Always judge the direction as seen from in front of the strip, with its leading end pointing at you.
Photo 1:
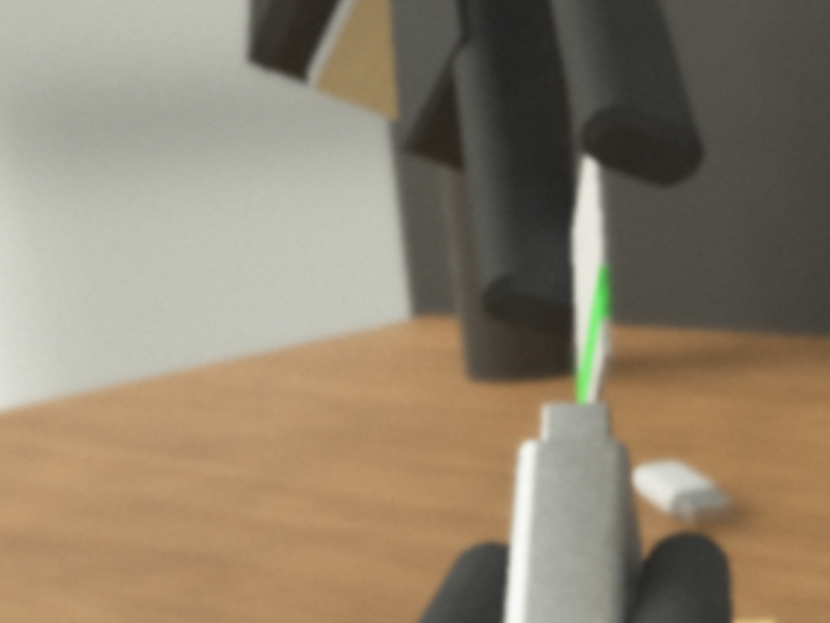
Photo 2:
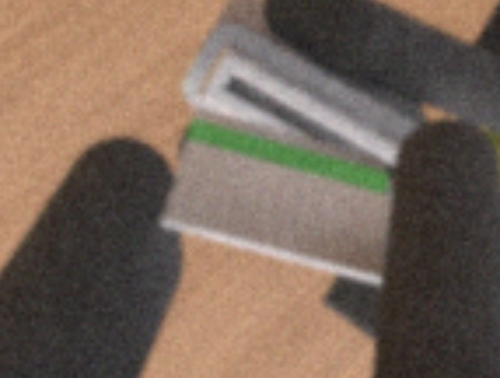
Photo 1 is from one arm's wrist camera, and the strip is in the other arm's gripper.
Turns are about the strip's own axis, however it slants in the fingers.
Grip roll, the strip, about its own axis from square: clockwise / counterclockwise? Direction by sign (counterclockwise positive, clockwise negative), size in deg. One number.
20.6
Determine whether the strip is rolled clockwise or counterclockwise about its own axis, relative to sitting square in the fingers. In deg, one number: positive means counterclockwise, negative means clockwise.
20.6
